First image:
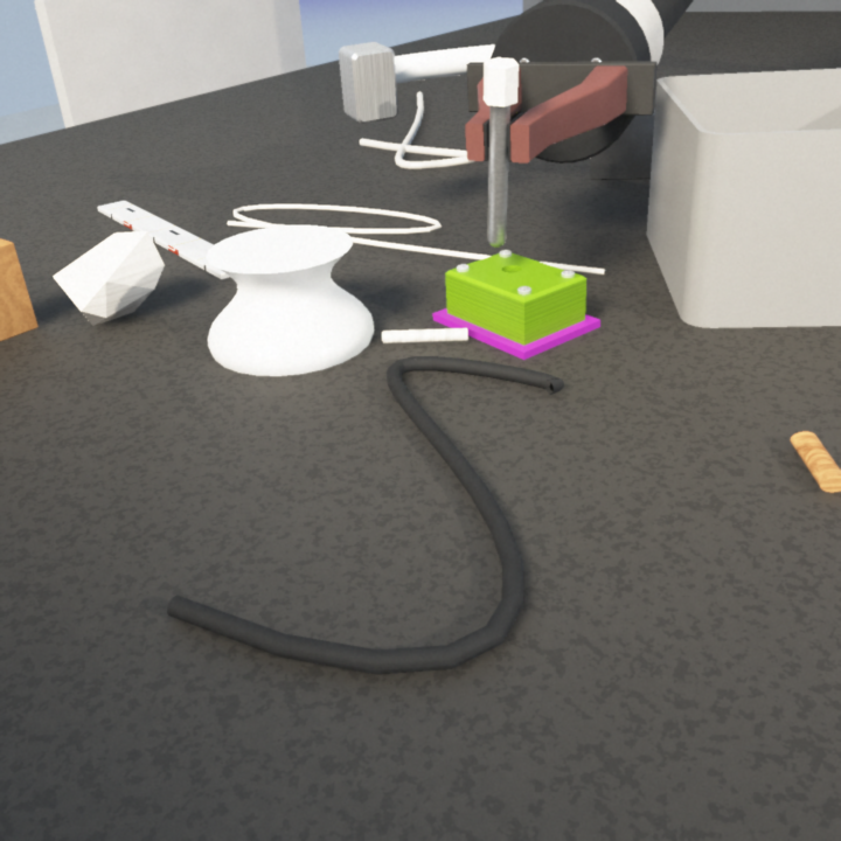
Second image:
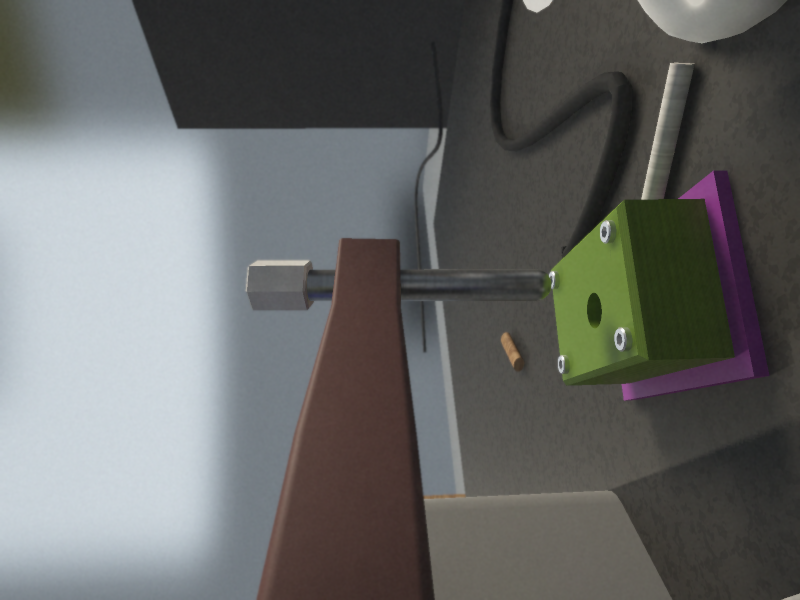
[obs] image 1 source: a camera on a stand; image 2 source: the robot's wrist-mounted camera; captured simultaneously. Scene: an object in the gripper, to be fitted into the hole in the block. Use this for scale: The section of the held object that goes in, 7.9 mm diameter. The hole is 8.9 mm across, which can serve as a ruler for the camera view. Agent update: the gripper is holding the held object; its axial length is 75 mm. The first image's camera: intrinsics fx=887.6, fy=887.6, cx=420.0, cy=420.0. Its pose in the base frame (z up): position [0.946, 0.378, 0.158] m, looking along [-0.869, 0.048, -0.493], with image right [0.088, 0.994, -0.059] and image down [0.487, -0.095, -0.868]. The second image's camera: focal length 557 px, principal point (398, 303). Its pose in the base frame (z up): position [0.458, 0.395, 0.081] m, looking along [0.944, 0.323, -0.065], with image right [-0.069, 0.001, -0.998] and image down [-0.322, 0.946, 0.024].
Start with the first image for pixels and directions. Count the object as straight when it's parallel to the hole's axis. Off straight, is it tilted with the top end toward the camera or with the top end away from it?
Top toward
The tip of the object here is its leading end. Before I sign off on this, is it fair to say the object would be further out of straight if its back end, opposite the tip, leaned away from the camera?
No
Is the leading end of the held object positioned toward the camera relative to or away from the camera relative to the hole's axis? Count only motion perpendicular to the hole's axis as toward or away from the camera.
Toward
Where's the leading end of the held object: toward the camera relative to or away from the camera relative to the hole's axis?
Toward
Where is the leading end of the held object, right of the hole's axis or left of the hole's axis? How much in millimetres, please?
6.3 mm left
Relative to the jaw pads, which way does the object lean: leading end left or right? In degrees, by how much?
4.5° left
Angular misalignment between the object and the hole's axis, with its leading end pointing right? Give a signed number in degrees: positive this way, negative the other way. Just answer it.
-2.3
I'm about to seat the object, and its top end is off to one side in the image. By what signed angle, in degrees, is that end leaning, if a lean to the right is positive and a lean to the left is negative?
2.3°
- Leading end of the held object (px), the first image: (496, 246)
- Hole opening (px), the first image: (511, 268)
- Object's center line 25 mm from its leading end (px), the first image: (498, 189)
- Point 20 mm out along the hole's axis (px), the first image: (511, 223)
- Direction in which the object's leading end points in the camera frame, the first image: [0.03, 0.80, 0.60]
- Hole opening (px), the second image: (594, 310)
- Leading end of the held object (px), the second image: (551, 284)
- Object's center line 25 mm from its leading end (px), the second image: (449, 285)
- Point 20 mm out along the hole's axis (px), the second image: (515, 312)
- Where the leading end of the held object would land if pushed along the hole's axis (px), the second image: (595, 283)
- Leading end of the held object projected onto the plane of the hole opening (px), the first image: (497, 271)
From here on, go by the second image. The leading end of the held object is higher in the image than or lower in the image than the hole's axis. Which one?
Higher
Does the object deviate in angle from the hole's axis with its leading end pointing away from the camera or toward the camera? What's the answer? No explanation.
Toward
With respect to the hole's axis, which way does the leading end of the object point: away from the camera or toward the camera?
Toward
